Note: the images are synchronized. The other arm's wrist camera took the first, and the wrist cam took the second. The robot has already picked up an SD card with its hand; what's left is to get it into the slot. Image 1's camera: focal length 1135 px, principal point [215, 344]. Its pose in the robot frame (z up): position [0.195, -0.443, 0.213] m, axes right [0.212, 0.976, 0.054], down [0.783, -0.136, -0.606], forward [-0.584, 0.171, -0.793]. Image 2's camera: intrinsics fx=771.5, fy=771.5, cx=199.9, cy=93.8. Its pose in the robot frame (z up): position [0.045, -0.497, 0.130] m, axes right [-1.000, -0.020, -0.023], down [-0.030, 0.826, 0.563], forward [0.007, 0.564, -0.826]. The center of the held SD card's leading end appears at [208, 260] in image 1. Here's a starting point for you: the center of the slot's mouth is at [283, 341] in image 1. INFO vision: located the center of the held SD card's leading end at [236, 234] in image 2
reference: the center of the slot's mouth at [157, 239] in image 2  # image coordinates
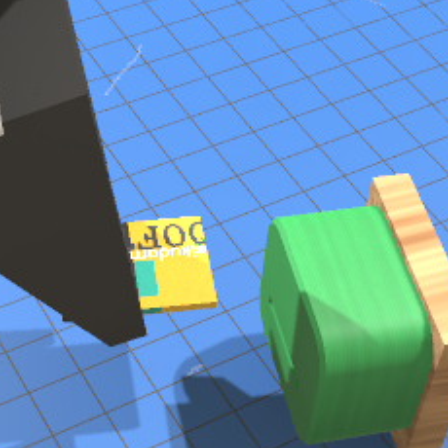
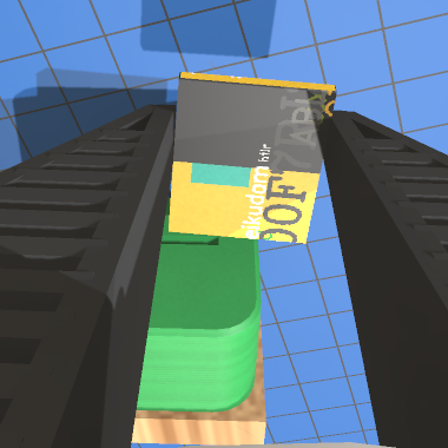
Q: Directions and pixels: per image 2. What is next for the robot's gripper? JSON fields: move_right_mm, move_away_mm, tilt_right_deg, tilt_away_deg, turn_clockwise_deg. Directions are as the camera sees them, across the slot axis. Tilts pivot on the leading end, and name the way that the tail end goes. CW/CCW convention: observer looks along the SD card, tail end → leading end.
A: {"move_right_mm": -14.7, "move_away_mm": 12.5, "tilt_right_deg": -3, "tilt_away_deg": 0, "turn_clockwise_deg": -1}
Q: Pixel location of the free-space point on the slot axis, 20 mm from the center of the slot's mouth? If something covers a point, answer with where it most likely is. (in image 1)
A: [193, 354]
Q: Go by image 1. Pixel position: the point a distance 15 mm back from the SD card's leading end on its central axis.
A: [138, 267]
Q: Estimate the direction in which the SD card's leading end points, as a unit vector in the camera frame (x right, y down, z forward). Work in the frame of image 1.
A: [0.99, -0.10, 0.13]
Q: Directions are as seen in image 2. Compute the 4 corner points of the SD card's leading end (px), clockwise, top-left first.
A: [169, 223], [304, 235], [305, 244], [168, 232]
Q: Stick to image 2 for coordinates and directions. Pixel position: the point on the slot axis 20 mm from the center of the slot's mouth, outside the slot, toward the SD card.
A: [155, 161]
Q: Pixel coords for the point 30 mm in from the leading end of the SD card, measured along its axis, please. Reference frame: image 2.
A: [256, 92]
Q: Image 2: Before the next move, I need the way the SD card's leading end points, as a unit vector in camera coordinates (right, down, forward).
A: [-0.07, 0.83, 0.56]
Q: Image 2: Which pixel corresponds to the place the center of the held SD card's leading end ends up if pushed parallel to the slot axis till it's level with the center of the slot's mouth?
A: [234, 288]
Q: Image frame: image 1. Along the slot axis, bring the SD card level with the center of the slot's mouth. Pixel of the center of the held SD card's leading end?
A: [271, 252]
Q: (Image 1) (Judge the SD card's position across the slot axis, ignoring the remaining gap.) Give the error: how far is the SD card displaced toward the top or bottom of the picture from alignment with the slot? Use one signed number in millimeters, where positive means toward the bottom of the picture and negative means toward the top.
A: -19 mm
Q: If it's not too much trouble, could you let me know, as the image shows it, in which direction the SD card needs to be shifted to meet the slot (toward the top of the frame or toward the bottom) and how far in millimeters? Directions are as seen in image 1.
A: Toward the bottom of the frame, 19 mm
